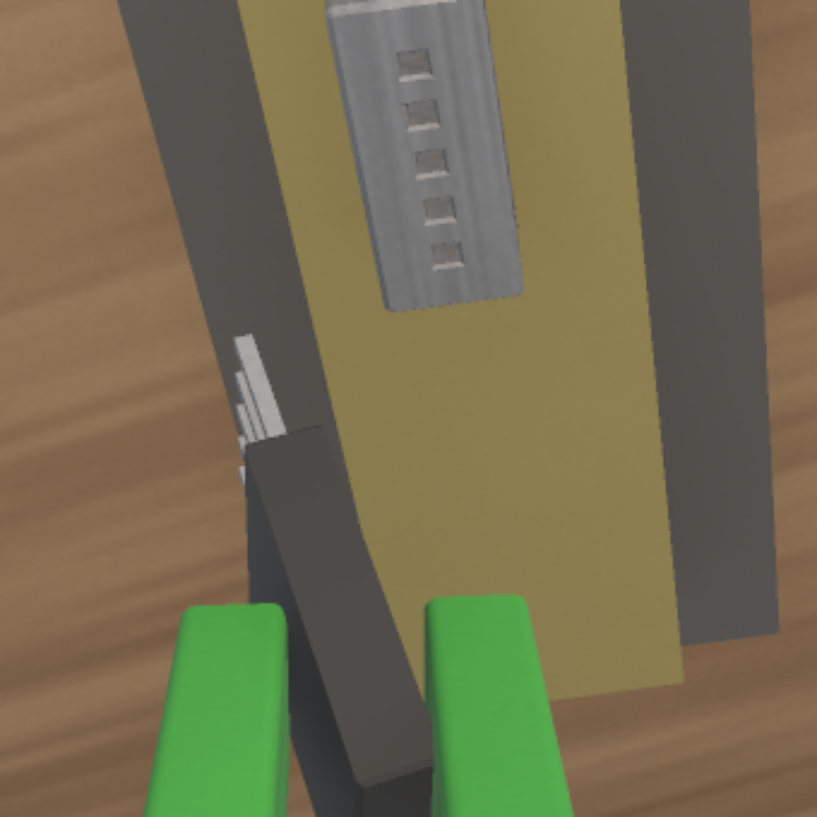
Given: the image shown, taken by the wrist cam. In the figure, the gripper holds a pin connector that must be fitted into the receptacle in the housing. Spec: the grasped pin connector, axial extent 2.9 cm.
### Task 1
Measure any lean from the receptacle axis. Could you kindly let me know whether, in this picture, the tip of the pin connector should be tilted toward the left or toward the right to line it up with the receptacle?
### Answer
The tip should be tilted toward the right.
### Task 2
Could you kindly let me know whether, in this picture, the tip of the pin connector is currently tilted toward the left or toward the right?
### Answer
The tip is tilted toward the left.
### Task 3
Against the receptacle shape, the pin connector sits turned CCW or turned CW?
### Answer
CW
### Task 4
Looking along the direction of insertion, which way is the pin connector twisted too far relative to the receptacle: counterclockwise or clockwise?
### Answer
clockwise
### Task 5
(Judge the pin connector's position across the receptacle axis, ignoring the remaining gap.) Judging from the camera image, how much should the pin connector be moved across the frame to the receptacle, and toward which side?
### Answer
11 mm toward the right
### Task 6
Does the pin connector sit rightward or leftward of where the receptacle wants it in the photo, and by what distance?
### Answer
Leftward, 11 mm
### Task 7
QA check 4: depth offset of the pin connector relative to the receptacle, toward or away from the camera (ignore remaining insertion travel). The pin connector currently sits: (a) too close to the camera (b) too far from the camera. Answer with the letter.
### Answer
b
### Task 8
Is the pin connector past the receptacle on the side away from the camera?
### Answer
Yes
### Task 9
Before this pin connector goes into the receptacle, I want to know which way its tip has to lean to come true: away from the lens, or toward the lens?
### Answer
Away from the lens
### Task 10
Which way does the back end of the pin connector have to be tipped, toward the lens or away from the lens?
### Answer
Toward the lens
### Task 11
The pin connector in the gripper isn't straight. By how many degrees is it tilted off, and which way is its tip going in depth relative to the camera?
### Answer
12°, tip toward the camera
